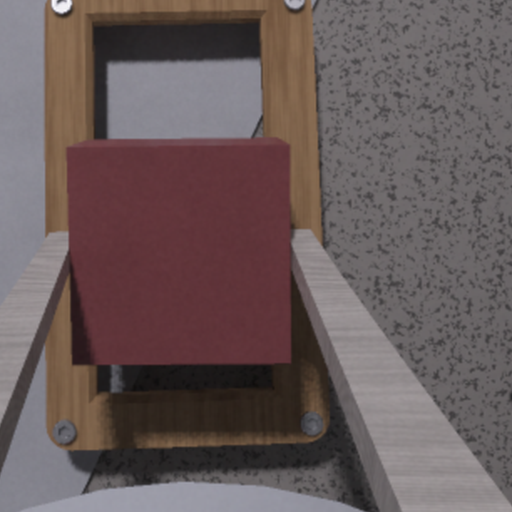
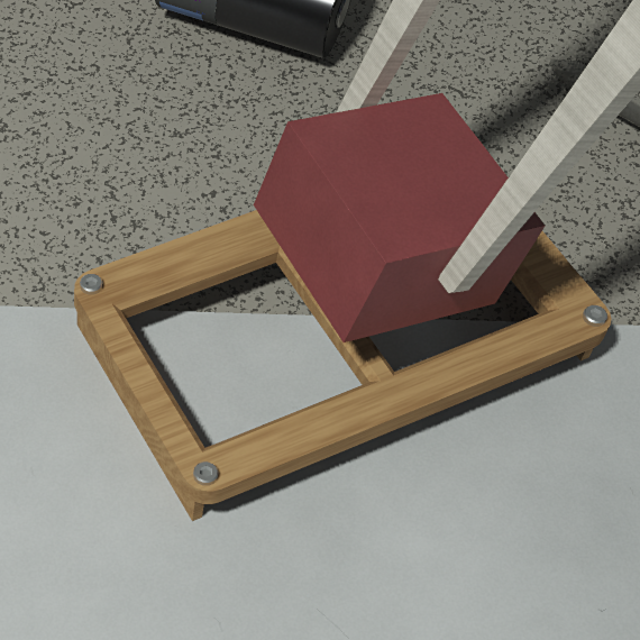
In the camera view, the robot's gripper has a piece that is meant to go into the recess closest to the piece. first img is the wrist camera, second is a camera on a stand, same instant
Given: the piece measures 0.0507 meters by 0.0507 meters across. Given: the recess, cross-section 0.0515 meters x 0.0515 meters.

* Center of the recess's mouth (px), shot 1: [183, 303]
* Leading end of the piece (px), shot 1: [183, 232]
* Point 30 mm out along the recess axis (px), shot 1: [183, 313]
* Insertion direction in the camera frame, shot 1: [-0.02, 0.11, 0.99]
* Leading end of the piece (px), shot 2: [373, 254]
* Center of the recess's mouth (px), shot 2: [424, 271]
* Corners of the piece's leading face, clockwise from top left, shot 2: [253, 205], [400, 174], [494, 303], [343, 343]
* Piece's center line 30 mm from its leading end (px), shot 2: [413, 177]
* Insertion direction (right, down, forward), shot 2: [0.00, 0.55, 0.83]
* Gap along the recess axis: 17.5 mm
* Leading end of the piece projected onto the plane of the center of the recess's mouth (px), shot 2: [362, 293]
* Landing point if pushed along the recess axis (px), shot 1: [183, 232]

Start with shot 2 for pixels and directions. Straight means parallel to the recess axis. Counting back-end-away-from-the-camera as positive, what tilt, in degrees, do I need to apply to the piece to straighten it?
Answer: -6.0 degrees

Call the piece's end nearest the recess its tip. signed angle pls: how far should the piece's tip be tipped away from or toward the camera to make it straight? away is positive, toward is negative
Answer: +6.0°

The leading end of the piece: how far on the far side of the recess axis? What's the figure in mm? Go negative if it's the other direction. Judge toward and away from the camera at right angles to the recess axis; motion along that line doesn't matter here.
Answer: -13.9

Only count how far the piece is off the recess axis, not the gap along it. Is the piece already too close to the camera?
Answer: Yes

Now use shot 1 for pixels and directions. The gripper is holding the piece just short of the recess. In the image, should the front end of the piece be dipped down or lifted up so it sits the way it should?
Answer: down

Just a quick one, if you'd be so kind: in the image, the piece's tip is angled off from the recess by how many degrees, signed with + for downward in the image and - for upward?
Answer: -10.8°
